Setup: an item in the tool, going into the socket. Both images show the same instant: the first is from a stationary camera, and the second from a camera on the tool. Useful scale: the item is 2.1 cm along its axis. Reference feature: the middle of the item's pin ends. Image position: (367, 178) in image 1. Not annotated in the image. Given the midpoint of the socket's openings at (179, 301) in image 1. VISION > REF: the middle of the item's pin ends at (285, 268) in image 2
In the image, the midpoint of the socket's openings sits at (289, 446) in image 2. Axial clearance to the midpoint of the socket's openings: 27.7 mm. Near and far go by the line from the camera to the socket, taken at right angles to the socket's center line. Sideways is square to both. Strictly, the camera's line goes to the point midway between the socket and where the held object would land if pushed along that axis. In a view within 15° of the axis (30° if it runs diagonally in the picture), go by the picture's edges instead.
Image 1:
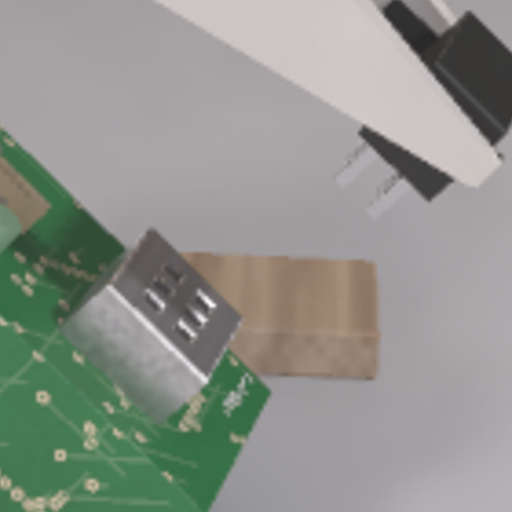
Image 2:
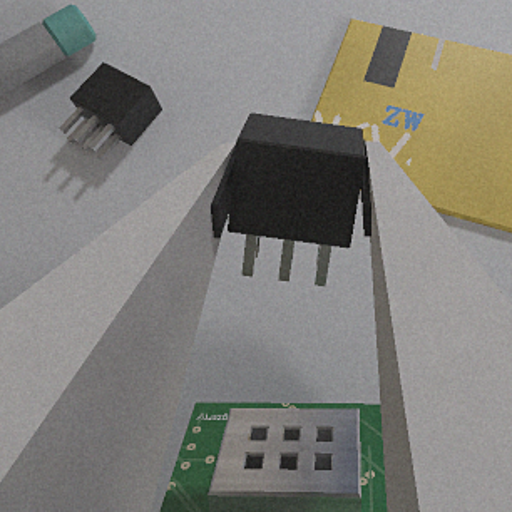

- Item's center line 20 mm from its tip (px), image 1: (484, 74)
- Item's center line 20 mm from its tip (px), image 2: (303, 138)
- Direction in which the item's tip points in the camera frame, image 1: [-0.70, 0.56, 0.44]

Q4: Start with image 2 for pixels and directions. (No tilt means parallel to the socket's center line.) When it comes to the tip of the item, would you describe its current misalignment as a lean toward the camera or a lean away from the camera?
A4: Away

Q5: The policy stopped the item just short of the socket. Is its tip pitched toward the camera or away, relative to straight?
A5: Its tip is pitched away from the camera.

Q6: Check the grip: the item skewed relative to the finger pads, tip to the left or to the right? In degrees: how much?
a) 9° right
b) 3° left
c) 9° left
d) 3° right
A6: c
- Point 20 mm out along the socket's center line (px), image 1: (296, 194)
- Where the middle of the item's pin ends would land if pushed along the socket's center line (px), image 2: (292, 425)

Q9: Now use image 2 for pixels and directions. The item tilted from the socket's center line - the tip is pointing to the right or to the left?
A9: Left

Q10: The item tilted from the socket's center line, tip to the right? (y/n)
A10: No
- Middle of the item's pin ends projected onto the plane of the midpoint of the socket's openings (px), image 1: (204, 326)
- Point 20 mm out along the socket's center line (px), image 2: (284, 332)

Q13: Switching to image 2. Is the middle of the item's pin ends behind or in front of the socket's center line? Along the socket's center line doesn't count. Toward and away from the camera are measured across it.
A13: Behind

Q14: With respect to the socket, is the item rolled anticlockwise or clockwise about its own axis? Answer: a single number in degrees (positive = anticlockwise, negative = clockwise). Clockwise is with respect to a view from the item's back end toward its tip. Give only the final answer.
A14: 1
